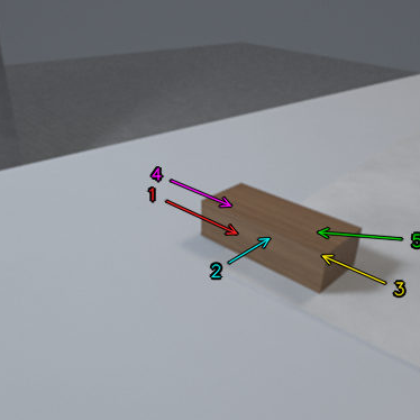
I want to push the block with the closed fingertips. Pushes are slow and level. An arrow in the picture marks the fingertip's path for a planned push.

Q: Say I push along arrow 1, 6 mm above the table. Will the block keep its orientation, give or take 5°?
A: No
